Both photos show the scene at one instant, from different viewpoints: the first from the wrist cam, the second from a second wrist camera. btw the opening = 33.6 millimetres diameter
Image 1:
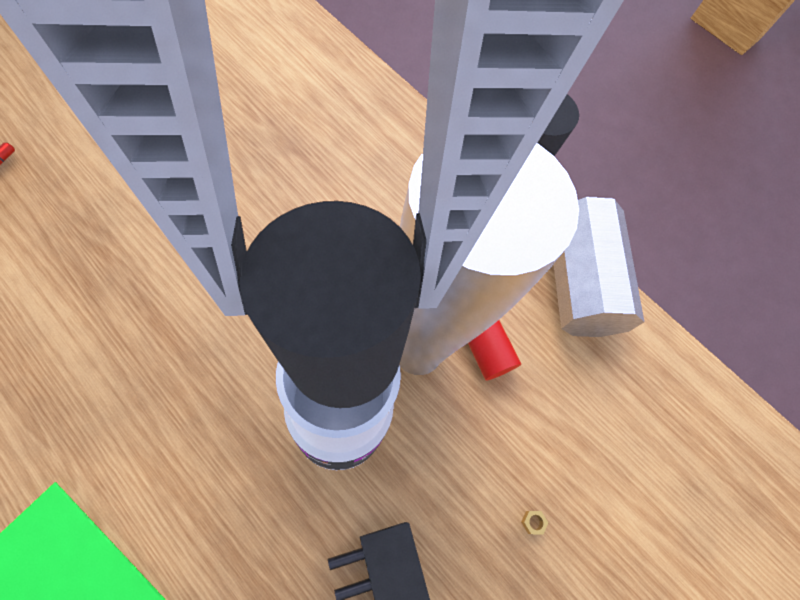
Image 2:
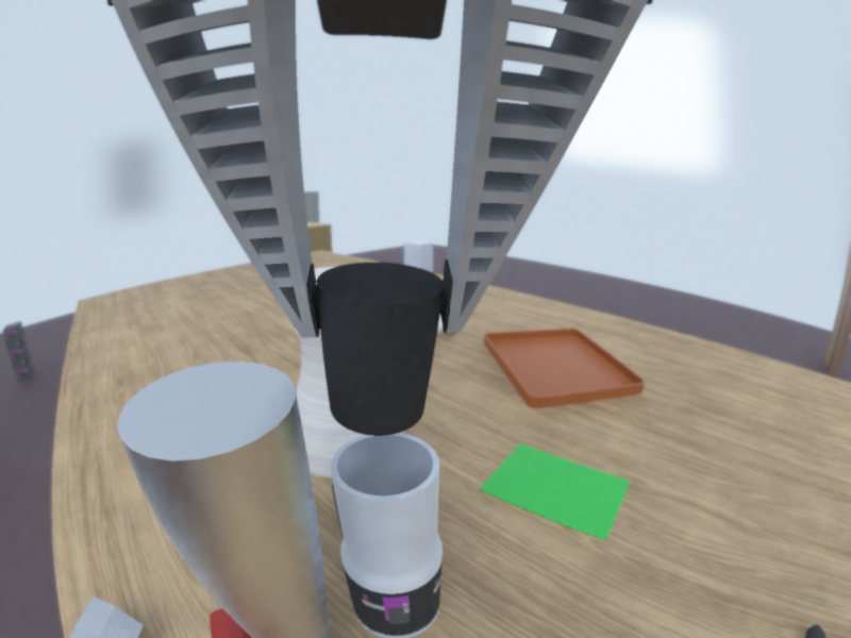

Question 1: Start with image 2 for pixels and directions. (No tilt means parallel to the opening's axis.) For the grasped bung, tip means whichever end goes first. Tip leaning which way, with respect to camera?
Away from the camera.
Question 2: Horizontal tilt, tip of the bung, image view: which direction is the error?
Left
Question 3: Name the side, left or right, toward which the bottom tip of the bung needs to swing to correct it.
right
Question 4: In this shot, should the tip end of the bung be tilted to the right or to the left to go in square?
It should be tilted to the right.
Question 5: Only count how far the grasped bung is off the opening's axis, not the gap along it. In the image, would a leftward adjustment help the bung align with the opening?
No
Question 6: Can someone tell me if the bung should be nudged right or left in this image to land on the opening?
It should be nudged right.
